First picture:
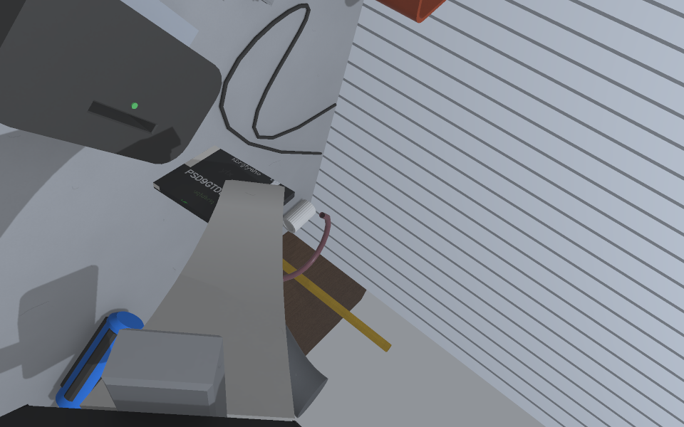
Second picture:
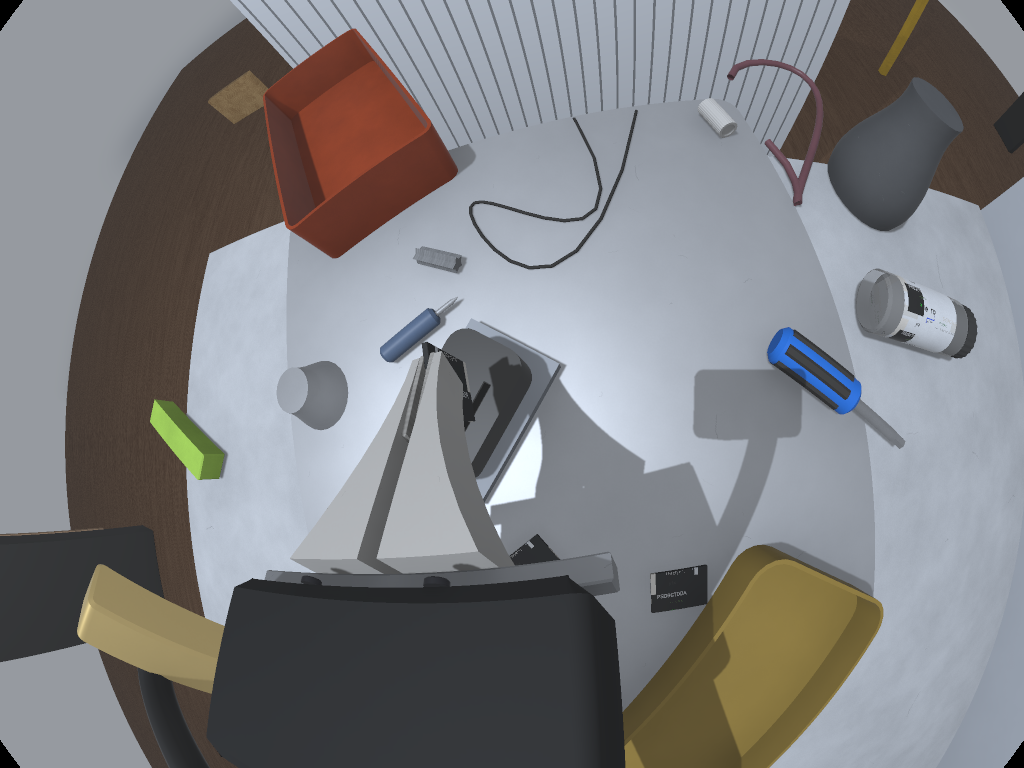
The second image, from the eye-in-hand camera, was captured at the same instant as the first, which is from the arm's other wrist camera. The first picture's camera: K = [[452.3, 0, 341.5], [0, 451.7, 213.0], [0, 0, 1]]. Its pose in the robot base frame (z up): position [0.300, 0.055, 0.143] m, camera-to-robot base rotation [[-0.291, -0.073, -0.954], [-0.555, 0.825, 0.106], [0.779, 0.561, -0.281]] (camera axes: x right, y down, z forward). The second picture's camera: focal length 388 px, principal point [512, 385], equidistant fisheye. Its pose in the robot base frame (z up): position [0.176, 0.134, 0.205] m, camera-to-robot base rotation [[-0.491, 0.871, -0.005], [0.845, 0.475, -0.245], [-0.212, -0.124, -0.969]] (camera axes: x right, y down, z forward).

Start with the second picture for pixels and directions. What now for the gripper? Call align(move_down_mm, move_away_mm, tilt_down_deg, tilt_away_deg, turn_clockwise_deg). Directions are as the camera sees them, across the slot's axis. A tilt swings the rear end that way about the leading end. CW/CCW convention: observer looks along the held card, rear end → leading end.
align(5.8, 3.1, 1, -5, 42)
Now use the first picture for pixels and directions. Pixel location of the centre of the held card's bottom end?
[185, 165]
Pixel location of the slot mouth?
[125, 118]
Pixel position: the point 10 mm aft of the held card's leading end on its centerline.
[210, 180]
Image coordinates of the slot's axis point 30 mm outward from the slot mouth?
[194, 172]
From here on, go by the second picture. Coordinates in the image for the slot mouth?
[473, 408]
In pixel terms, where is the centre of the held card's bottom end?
[468, 392]
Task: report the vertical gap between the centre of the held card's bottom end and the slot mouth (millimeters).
21 mm
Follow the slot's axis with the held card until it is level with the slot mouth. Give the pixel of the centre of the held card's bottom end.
[483, 397]
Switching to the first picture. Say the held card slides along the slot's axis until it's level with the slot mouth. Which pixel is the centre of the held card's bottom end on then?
[138, 128]
